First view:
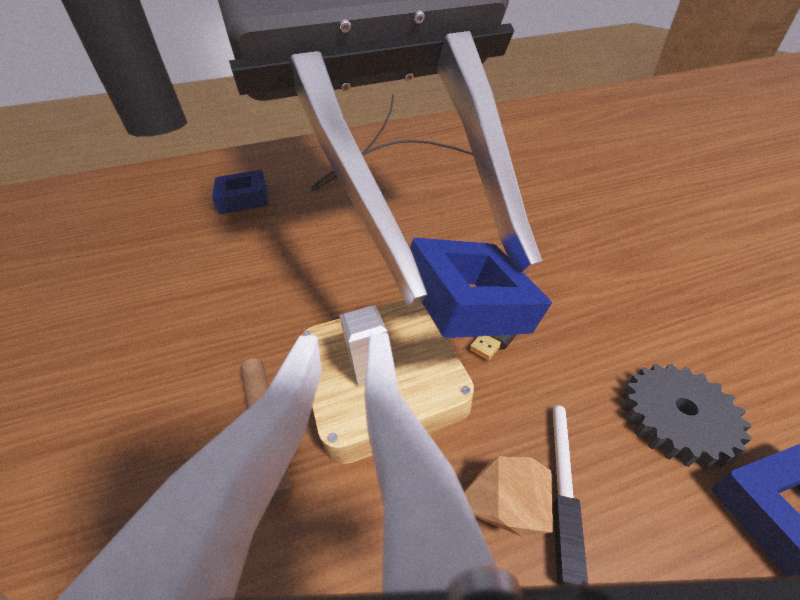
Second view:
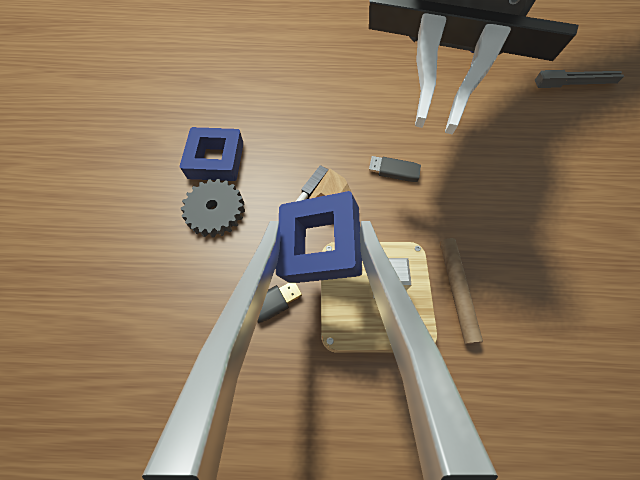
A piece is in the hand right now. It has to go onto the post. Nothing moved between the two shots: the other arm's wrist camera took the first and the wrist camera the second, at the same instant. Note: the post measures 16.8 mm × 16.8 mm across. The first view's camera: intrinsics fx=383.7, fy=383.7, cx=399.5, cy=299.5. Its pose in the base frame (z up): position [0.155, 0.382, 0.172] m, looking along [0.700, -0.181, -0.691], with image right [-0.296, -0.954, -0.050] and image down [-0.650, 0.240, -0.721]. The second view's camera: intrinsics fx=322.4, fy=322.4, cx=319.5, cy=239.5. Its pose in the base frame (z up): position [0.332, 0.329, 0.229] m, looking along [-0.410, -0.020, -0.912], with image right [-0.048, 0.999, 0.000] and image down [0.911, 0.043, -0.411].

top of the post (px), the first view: [362, 319]
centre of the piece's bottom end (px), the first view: [465, 300]
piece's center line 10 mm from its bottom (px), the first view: [474, 280]
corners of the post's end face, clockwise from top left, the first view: [343, 313], [372, 305], [381, 325], [351, 334]
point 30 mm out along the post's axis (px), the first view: [352, 264]
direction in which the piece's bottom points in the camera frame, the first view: [-0.27, 0.78, 0.57]
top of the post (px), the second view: [396, 270]
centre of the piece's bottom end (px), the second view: [323, 243]
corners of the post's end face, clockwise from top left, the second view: [384, 259], [406, 259], [409, 281], [385, 281]
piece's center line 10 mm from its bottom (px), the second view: [317, 237]
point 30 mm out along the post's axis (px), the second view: [409, 250]
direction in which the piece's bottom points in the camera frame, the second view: [0.35, 0.37, 0.86]
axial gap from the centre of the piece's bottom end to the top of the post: 7.8 mm
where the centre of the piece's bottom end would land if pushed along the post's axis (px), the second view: [323, 248]
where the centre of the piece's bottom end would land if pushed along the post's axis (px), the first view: [464, 313]

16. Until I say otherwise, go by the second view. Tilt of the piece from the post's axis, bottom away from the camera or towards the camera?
away

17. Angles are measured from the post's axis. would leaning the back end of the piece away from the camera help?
yes

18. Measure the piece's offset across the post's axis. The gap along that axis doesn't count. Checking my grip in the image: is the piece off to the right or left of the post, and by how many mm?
Left, 43.9 mm

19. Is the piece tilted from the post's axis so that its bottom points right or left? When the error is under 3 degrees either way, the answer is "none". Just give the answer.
right

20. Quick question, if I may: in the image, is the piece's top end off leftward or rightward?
It is off 19° leftward.

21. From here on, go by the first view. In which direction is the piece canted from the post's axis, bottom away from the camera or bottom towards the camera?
towards

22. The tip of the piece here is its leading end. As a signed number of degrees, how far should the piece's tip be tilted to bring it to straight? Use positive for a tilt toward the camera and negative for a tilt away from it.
-8°
